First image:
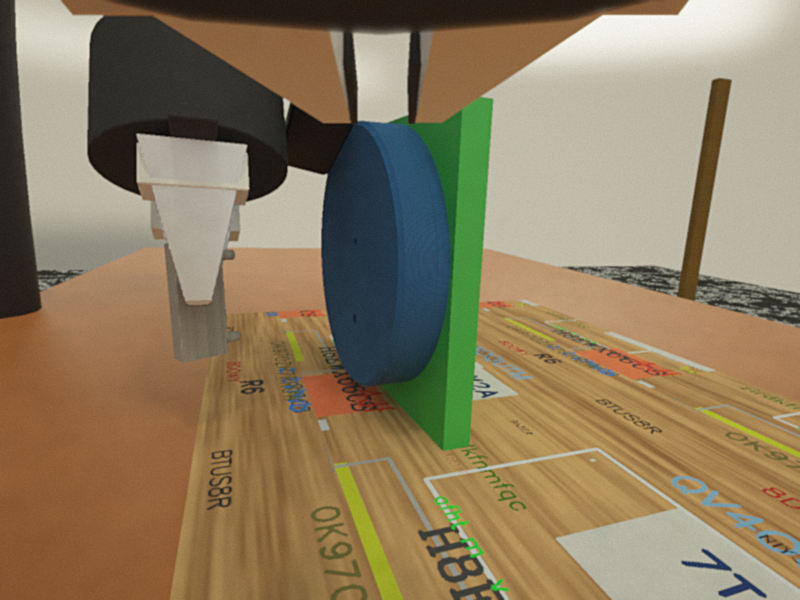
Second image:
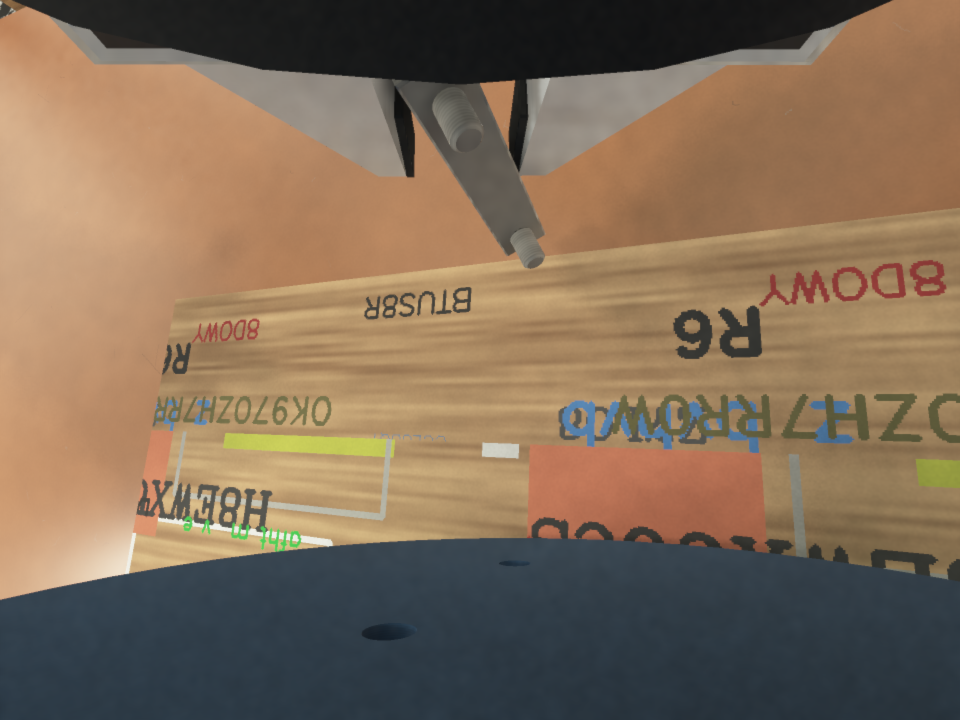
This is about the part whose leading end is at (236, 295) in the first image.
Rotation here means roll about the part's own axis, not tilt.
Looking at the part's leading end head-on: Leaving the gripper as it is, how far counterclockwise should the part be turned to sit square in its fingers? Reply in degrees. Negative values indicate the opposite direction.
-22
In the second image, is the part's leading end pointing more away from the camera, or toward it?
toward
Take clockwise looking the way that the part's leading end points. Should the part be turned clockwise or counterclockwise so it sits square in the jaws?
counterclockwise
